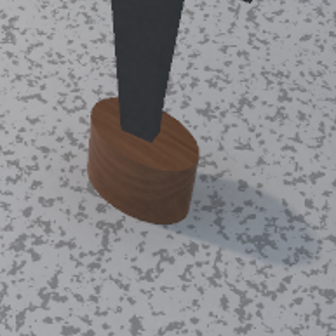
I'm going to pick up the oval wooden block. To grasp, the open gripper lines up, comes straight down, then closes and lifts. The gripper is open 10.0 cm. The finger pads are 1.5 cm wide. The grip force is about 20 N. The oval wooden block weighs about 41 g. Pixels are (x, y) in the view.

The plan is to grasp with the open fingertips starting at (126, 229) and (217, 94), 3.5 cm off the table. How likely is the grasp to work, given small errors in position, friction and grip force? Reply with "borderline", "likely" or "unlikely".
likely
